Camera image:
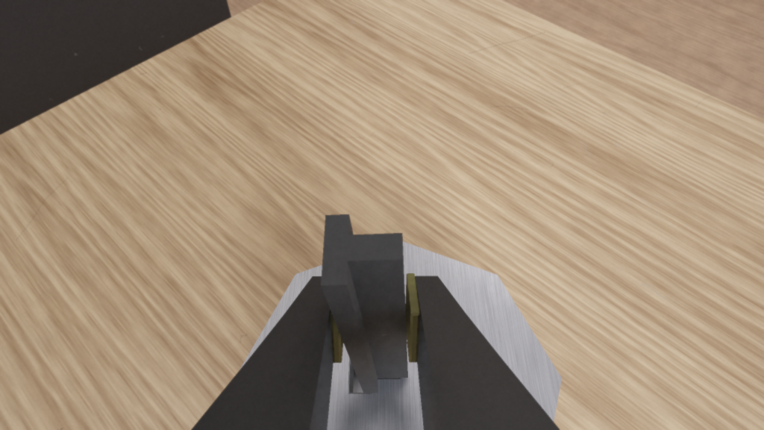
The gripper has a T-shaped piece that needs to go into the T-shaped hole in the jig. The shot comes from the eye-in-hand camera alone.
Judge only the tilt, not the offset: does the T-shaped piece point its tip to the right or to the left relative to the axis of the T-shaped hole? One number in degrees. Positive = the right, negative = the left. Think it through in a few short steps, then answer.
Tip at (385, 369)
50 mm back along its center line: (374, 306)
If it were straight, that would be at (389, 297)
The difference has a component of 15.5 px to the left
At about 4.72 px/mm, that's 15.5 / 4.72 = 3.3 mm
Its top leans asin(3.3 / 50) = 4° that way, so its tip points to the right
Answer: 4
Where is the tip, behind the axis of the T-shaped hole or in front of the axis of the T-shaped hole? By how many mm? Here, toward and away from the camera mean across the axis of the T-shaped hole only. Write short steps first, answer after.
Tip at (385, 369), T-shaped hole at (374, 366)
Gap along the axis ≈ 0.9 mm
Pushed straight in, it lands at (385, 370)
Its miss has a component of 3.7 px toward the viewer
Scale that way ≈ 3.35 px/mm
Offset = 3.7 / 3.35 = 1.1 mm
Answer: In front, 1.1 mm
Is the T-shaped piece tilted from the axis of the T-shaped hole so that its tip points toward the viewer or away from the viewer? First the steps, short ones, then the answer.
If it were straight, the T-shaped piece would be seen about 17° from end-on
It's seen about 15° from end-on
Its top leans 17 - 15 = 2° toward the viewer, so its tip points away from the viewer
Answer: Away
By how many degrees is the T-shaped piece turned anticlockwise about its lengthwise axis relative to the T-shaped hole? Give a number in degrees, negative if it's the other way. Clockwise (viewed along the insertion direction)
1
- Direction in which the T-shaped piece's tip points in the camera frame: [0.05, 0.55, 0.83]
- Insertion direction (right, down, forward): [-0.01, 0.59, 0.81]
